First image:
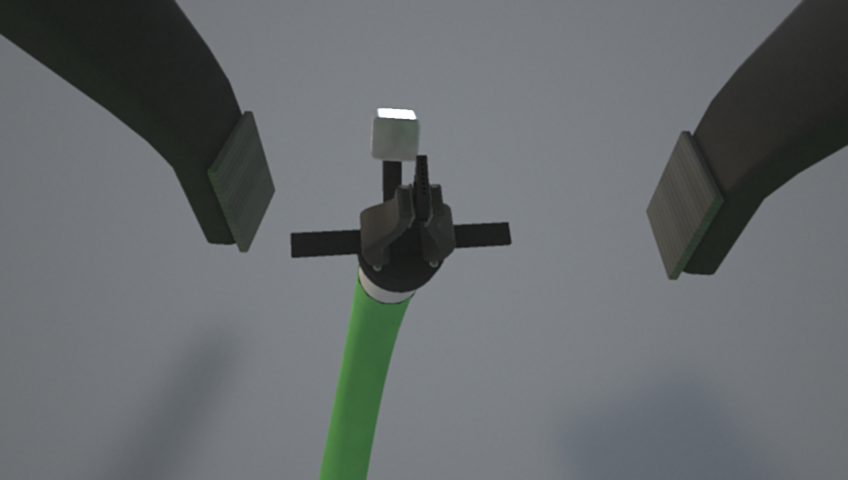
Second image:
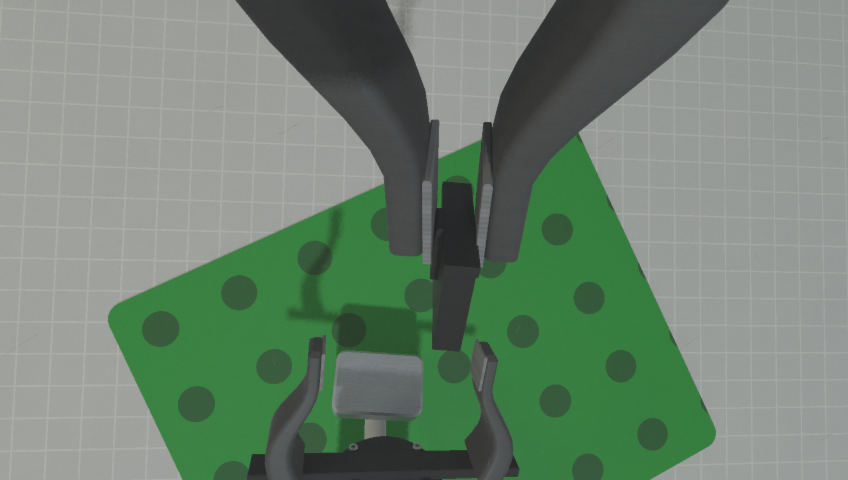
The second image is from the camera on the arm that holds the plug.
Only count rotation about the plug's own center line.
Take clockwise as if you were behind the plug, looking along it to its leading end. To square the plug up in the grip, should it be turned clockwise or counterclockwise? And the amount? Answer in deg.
Clockwise, 4°
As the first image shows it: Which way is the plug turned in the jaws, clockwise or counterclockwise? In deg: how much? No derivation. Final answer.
Clockwise, 4°
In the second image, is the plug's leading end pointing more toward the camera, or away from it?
Away
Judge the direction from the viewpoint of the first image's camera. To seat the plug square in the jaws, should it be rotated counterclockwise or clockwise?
Counterclockwise
